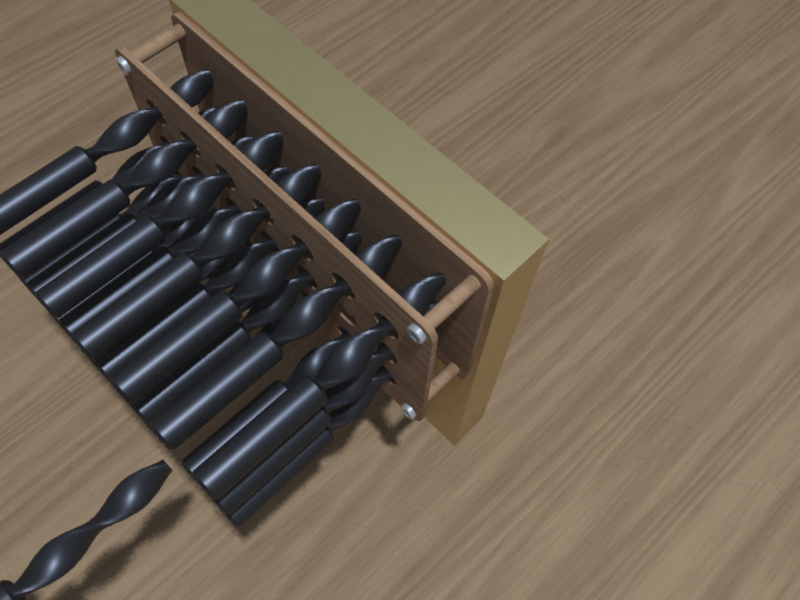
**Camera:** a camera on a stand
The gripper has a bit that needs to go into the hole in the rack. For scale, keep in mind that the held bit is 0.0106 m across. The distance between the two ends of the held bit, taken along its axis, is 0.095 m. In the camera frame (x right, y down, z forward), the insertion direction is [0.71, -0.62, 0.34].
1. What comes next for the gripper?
It's lined up and straight, so guide it straight in.

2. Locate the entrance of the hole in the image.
(345, 313)

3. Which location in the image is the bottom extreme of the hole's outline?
(355, 325)

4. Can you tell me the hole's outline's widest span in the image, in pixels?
32 px

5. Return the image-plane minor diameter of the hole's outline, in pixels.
9 px

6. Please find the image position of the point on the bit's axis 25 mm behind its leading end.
(98, 522)

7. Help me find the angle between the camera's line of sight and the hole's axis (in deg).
74 degrees

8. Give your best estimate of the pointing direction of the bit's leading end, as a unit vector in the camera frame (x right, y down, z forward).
[0.71, -0.61, 0.34]

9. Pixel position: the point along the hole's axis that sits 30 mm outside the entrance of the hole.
(278, 370)

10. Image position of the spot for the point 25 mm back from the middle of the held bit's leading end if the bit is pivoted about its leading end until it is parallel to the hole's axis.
(99, 523)

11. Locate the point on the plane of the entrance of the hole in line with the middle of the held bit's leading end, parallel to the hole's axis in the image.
(345, 313)
